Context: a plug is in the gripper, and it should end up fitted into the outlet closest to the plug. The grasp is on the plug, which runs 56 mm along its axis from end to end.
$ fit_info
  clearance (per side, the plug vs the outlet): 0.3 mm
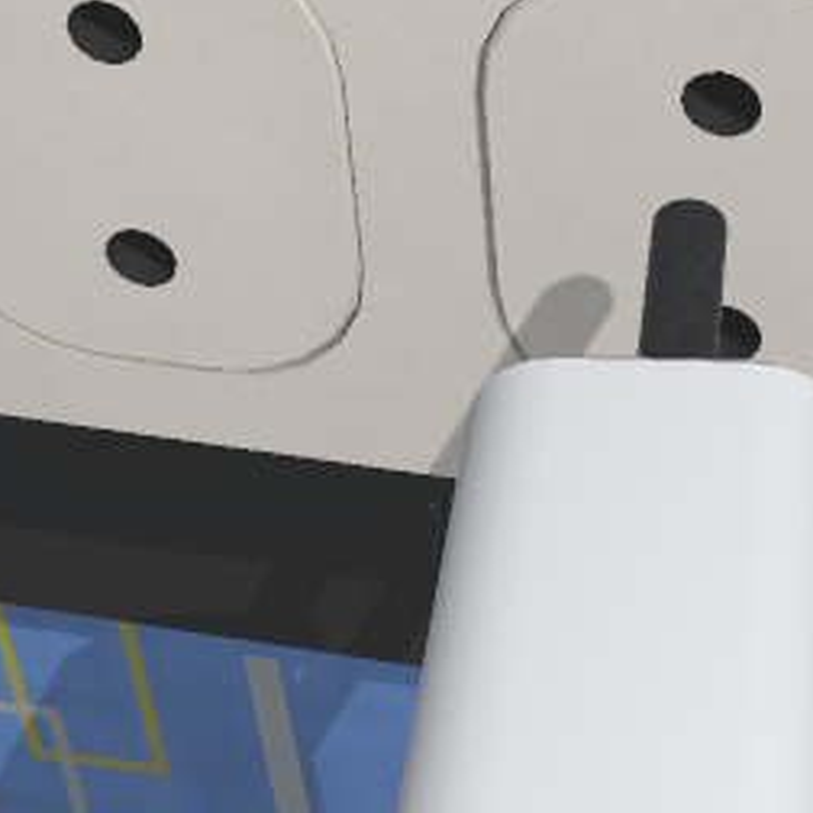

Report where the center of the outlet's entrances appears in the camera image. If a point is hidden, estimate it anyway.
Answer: (722, 222)
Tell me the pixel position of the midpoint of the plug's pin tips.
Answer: (693, 335)
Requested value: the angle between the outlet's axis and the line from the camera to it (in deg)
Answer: 43 deg
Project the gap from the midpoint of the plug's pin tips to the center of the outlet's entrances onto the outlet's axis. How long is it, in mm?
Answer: 8.9 mm
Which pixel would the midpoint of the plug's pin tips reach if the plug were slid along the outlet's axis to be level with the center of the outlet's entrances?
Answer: (722, 233)
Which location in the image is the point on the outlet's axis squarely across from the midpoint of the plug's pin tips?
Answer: (693, 323)
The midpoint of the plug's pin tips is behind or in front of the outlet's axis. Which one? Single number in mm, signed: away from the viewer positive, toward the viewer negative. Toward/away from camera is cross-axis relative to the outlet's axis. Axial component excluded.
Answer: +0.9
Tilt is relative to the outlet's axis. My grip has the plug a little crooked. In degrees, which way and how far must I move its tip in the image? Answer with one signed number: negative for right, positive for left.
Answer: -8°
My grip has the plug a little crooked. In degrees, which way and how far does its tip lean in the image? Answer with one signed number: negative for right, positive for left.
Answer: 8°
